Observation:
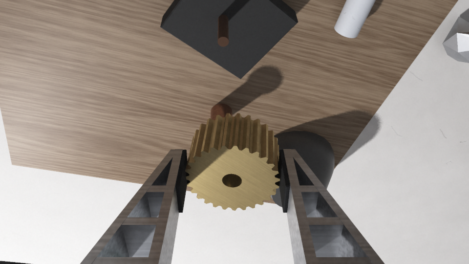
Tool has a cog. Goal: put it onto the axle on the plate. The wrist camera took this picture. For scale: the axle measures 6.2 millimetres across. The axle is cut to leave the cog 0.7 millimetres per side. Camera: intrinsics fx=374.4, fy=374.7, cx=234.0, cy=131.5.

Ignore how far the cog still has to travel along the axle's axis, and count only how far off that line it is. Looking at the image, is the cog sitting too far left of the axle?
No
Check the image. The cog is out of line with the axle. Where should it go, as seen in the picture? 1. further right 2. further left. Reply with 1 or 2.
2
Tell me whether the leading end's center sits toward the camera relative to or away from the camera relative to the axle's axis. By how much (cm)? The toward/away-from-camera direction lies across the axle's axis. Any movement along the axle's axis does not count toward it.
0.36 cm away
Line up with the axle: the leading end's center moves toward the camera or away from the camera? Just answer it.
toward
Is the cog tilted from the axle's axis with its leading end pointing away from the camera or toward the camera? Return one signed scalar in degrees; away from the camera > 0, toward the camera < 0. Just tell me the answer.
4
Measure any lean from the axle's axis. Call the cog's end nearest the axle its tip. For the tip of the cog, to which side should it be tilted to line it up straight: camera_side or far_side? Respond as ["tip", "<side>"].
["tip", "camera_side"]
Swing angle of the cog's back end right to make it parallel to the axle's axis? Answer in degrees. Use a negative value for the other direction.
5
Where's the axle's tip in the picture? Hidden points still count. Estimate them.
(223, 41)
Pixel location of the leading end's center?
(235, 147)
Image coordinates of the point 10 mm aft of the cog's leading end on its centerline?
(233, 164)
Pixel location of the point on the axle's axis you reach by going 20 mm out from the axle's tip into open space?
(223, 62)
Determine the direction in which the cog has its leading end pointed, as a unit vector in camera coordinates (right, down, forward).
[0.07, -0.65, 0.76]
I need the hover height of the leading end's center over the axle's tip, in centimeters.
7.55
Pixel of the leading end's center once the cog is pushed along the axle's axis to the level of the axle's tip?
(232, 47)
